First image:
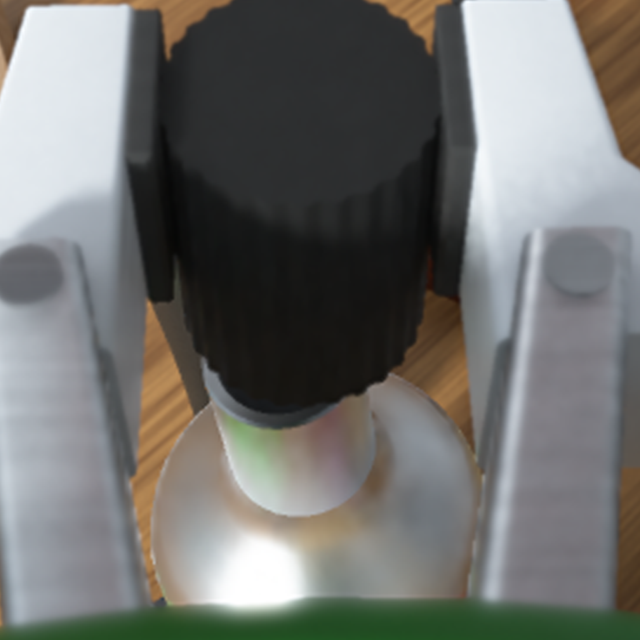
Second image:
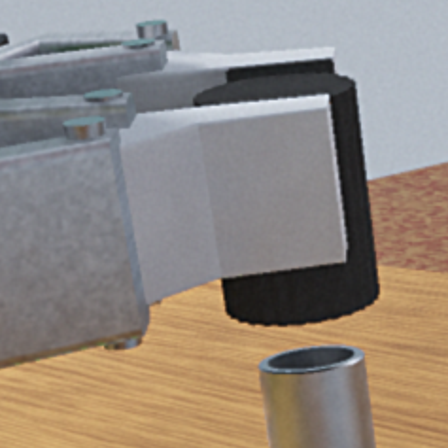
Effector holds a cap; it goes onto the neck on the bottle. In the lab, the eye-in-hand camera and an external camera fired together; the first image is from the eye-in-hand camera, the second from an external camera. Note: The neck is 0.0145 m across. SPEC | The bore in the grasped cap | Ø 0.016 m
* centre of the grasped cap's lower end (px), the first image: (303, 300)
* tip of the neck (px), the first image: (281, 354)
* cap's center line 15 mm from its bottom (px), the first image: (301, 196)
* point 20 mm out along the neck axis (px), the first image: (251, 228)
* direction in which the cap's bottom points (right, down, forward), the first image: [-0.01, 0.62, 0.79]
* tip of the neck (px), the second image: (310, 358)
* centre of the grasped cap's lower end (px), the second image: (302, 301)
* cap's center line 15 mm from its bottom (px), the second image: (287, 190)
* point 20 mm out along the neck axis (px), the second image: (290, 210)
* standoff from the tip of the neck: 8.4 mm
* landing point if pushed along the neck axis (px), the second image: (311, 363)
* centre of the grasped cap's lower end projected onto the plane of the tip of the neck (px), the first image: (313, 350)
